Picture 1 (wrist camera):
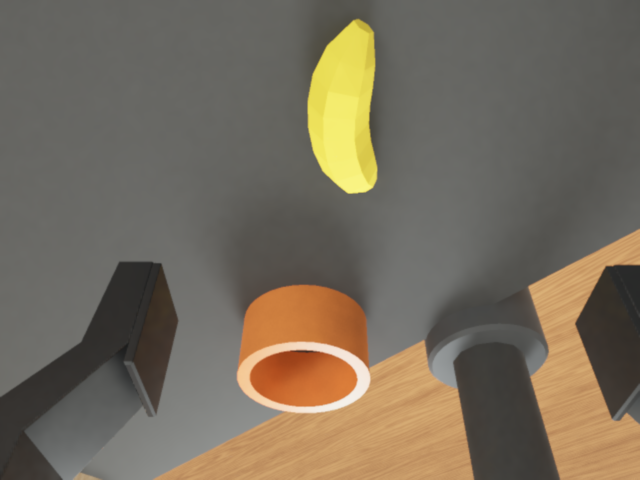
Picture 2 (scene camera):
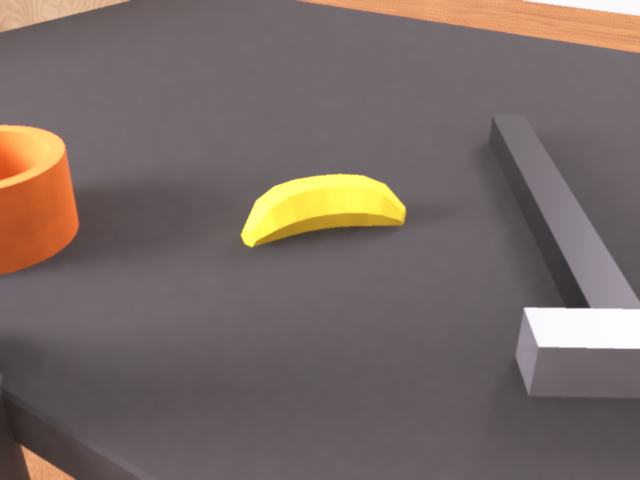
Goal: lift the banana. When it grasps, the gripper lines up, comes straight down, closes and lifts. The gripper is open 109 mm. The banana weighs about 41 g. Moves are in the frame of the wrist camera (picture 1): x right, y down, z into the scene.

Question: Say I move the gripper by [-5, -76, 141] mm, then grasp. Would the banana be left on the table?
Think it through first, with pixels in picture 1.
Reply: Open fingertips: [234, 118] and [446, 119]
Their height above the table: 7 mm
Way in: clear.
The fingers overlap it by 19 mm from their tips.
Width at the pads: 32 mm
Once gripped, the pads press on it about 5° from head-on.
Weight: about 41 g
Center of mass: [344, 123], 2 mm horizontally from the middle of where it's gripped
The pads can hold that.
Answer: No.
